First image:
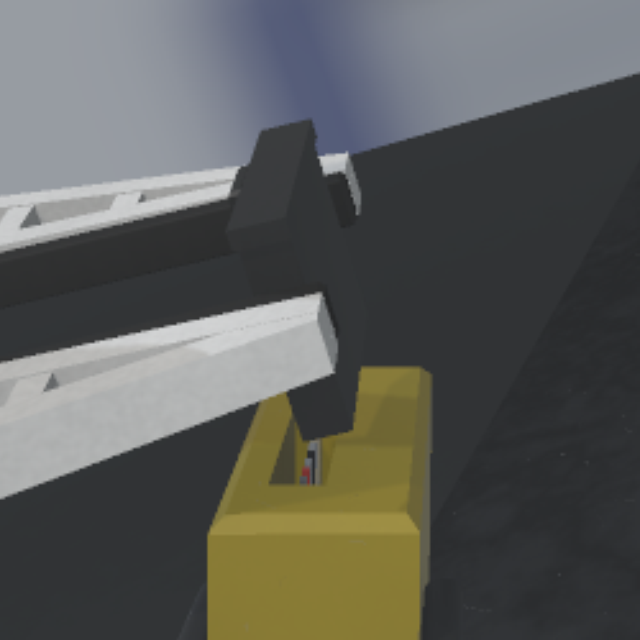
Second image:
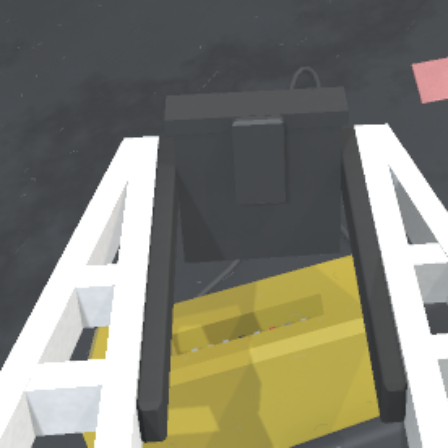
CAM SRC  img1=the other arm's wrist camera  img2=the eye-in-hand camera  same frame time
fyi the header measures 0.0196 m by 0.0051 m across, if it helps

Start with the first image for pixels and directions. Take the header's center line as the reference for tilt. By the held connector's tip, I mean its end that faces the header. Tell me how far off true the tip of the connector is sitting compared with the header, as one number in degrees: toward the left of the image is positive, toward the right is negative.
-16°
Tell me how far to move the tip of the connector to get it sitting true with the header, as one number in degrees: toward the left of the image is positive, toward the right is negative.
16°
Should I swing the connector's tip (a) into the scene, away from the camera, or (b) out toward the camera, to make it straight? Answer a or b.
b
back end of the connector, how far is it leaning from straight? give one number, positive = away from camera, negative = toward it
-12°
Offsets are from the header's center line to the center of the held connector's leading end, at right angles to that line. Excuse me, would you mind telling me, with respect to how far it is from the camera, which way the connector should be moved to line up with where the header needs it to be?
Farther from the camera
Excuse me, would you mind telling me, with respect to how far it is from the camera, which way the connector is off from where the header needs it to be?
Too near the camera
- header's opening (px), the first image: (309, 440)
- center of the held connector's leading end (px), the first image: (338, 375)
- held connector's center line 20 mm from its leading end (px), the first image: (277, 187)
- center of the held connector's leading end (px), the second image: (262, 247)
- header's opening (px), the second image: (245, 325)
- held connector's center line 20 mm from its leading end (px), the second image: (256, 115)
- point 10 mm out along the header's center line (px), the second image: (223, 255)
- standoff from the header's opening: 8 mm
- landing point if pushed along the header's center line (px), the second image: (279, 302)
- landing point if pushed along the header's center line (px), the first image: (337, 459)
